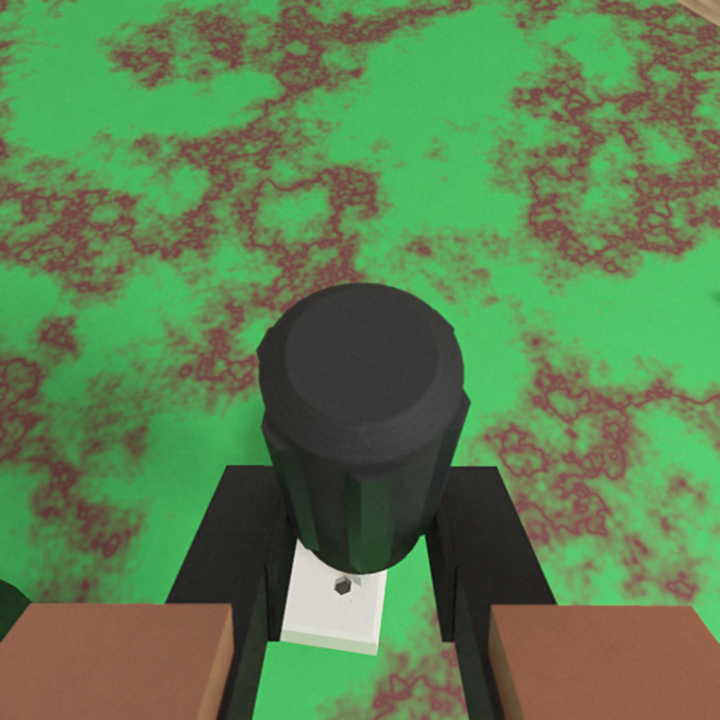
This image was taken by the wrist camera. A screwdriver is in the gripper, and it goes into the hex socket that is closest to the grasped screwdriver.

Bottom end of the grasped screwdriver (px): (361,577)
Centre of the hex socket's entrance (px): (342,585)
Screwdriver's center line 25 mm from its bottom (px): (361,551)
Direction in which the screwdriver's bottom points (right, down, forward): [0.00, 0.49, 0.87]
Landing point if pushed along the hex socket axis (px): (361,580)
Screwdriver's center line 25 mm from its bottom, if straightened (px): (359,549)

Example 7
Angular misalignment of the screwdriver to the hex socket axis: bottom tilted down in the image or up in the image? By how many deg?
1 degree up

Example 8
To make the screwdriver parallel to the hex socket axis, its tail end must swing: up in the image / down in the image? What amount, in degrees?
1 degree up

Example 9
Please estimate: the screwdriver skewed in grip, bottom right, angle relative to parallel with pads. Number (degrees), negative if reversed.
0

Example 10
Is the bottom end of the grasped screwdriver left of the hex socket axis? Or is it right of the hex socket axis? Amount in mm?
4.4 mm right

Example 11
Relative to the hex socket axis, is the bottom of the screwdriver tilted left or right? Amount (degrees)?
1 degree left

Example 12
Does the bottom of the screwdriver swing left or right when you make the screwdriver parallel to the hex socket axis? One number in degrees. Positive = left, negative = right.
-1

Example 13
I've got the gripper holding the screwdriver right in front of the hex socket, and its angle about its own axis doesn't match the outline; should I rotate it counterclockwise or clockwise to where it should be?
Rotate it 8° clockwise.

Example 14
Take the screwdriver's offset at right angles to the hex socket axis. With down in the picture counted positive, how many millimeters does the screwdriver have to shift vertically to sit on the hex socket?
1.2 mm
